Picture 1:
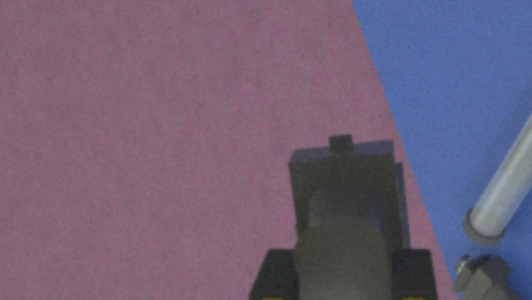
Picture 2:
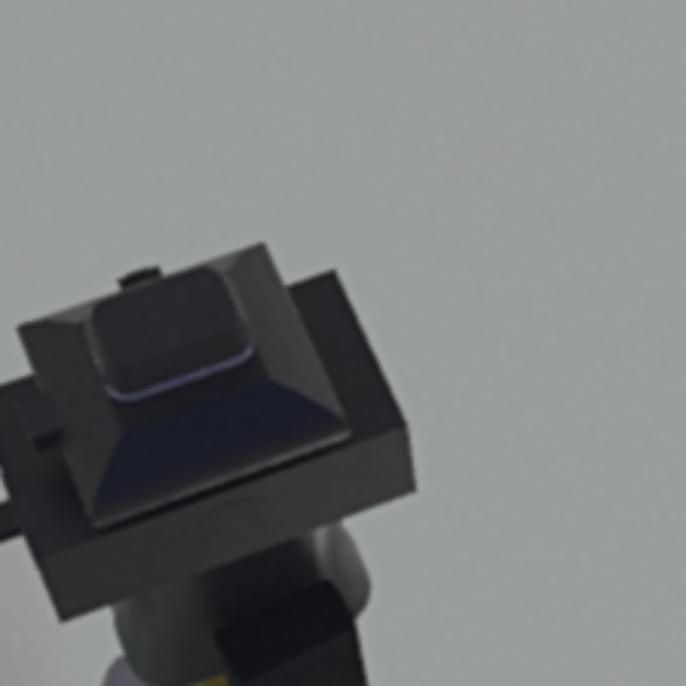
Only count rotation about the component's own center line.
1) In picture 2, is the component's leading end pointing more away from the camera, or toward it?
toward
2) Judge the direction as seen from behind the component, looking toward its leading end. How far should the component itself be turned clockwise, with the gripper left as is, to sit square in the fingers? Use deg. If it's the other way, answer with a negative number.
6
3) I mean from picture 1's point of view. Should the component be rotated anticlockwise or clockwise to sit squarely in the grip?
clockwise
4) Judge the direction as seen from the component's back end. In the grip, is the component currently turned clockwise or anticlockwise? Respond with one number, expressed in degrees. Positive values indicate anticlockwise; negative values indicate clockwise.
6
